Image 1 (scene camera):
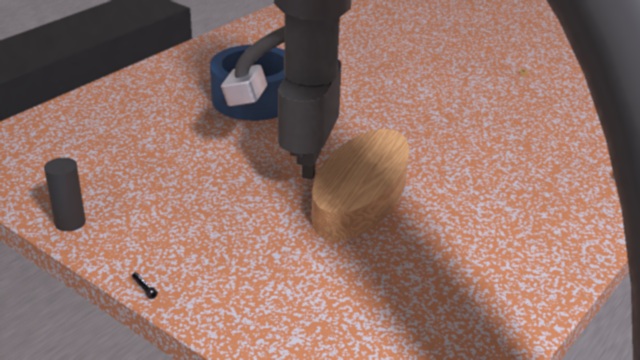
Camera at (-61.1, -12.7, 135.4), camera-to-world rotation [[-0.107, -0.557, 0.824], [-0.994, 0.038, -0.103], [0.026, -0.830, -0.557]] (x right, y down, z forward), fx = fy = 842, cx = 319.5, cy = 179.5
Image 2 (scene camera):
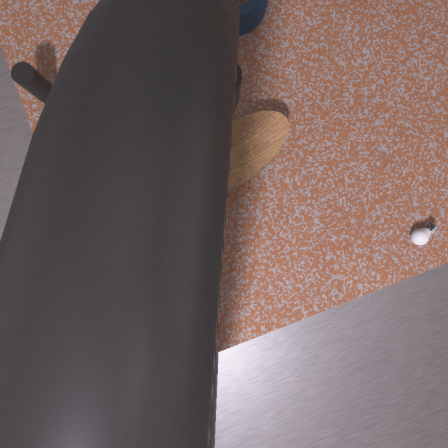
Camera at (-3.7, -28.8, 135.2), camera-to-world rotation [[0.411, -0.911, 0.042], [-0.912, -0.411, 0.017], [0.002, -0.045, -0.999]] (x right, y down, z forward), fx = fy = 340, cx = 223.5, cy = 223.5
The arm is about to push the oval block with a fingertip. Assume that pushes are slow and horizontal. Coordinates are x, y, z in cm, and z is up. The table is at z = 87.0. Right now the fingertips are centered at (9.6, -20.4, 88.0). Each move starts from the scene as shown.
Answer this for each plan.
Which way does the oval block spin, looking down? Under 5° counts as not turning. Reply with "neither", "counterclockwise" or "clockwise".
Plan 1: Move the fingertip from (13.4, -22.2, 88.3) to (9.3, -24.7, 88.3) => neither
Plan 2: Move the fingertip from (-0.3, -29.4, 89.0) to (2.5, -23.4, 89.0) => clockwise
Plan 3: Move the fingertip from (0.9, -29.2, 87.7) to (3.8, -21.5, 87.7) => clockwise
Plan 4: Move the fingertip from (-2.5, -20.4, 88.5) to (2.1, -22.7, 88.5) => neither
